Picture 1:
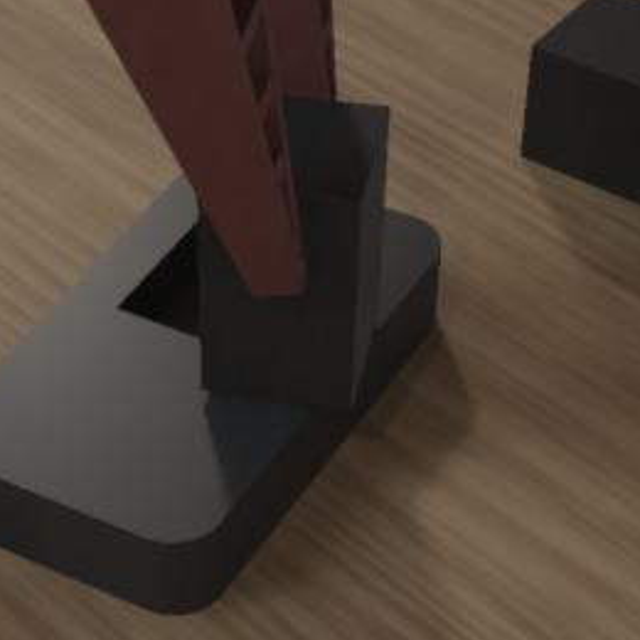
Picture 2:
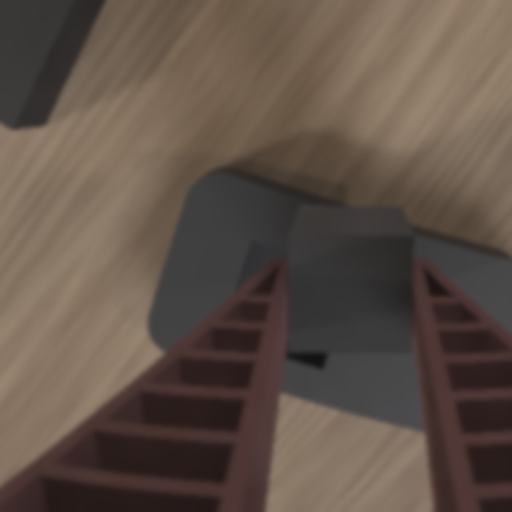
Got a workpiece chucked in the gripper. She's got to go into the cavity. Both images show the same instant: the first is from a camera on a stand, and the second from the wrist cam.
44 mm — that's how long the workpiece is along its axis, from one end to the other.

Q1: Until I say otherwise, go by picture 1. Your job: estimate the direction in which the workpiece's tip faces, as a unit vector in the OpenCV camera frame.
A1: [0.06, 0.68, 0.73]

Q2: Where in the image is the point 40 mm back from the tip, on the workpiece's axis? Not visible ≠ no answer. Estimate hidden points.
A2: (294, 165)

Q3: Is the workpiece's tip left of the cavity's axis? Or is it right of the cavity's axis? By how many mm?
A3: Right, 11.8 mm

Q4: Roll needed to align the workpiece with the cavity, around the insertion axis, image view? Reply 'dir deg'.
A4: cw 17.5

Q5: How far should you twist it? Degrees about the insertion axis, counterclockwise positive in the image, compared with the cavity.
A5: -17.5

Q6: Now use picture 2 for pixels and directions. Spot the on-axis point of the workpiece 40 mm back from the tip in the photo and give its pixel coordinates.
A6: (350, 290)

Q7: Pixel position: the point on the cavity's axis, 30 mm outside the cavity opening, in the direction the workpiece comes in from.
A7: (278, 340)

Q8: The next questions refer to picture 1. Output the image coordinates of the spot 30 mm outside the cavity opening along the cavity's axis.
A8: (224, 153)

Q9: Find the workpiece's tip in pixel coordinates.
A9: (290, 351)

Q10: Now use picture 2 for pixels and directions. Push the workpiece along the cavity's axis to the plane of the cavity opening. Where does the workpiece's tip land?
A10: (351, 253)

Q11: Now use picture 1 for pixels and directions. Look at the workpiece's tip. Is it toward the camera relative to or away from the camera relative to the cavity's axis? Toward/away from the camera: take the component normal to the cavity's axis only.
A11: Toward

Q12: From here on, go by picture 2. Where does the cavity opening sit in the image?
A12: (287, 307)

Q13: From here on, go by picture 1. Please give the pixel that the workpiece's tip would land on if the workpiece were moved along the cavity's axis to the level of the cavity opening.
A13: (290, 357)

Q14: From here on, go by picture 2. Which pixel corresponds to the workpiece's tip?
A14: (351, 254)

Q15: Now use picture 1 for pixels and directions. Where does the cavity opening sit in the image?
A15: (225, 287)

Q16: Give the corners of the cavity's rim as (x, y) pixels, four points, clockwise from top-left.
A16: (197, 220), (334, 267), (255, 359), (115, 308)
